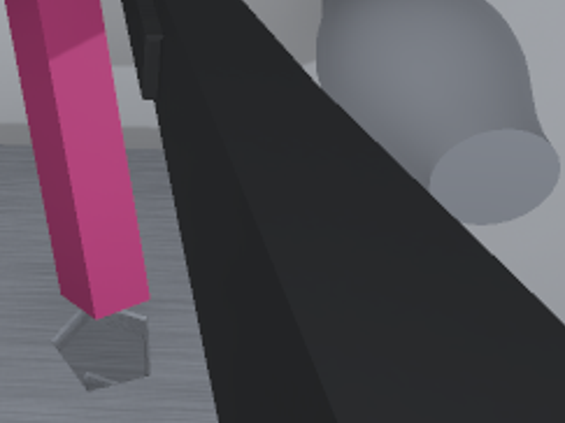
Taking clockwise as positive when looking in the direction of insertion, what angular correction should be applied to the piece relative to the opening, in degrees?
4°
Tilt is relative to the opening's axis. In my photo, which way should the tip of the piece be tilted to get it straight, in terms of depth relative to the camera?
Away from the camera
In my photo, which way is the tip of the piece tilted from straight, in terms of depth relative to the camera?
Toward the camera
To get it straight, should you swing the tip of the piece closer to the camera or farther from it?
farther
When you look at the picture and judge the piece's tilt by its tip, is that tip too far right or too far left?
The tip is too far right.
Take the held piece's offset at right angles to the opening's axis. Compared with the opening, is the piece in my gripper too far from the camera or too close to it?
It's too far from the camera.
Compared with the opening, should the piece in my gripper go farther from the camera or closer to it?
It should go closer to the camera.
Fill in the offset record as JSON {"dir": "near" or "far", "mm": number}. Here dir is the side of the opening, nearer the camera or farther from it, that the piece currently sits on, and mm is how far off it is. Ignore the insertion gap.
{"dir": "far", "mm": 5}
